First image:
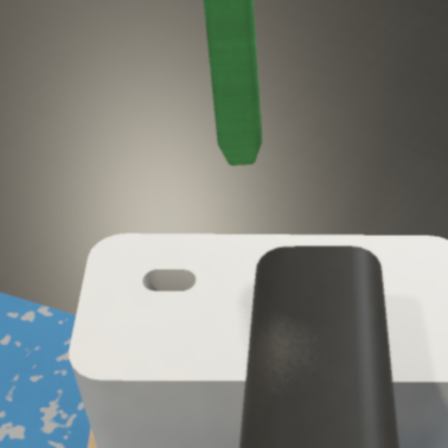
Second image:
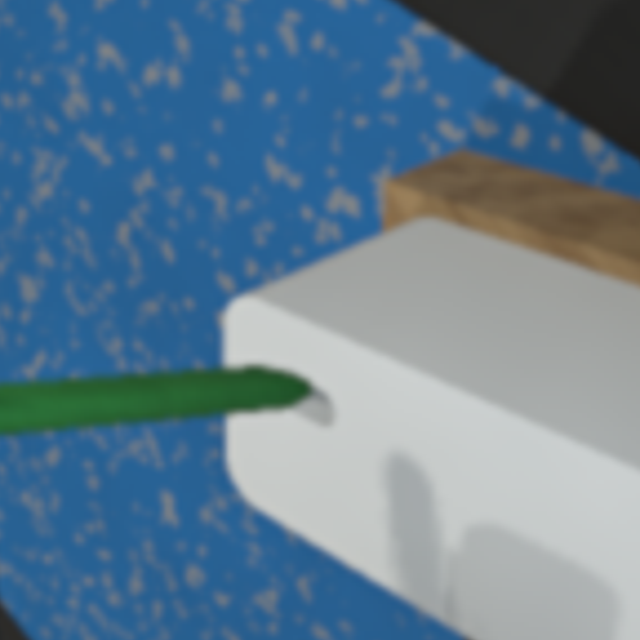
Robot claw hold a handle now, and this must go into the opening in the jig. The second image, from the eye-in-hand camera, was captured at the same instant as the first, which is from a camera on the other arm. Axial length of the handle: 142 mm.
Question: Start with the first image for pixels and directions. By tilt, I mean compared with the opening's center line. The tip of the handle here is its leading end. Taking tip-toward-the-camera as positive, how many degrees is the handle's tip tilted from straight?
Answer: 18 degrees

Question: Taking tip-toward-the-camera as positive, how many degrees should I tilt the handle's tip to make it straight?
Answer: -18 degrees
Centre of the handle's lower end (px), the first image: (241, 162)
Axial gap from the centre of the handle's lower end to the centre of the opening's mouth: 16 mm
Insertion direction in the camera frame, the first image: [-0.02, 0.62, 0.79]

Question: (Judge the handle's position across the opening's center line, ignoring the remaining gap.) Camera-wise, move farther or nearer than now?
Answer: Nearer

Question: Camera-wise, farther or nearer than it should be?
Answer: Farther
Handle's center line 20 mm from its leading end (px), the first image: (232, 55)

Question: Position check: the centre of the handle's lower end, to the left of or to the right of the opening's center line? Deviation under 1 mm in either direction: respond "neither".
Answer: Right
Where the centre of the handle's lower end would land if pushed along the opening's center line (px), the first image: (244, 225)
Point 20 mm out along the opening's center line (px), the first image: (157, 201)
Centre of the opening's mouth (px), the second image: (306, 401)
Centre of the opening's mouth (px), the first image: (169, 280)
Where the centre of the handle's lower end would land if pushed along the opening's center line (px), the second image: (390, 339)
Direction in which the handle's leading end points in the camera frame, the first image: [0.04, 0.83, 0.56]

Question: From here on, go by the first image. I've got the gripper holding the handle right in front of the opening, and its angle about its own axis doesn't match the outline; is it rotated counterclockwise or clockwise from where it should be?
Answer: It's rotated 4° counterclockwise from where it should be.
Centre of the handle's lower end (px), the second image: (297, 384)
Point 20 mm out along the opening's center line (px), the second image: (198, 454)

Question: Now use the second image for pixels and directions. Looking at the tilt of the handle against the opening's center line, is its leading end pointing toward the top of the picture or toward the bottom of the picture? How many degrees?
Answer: Down, 15 degrees
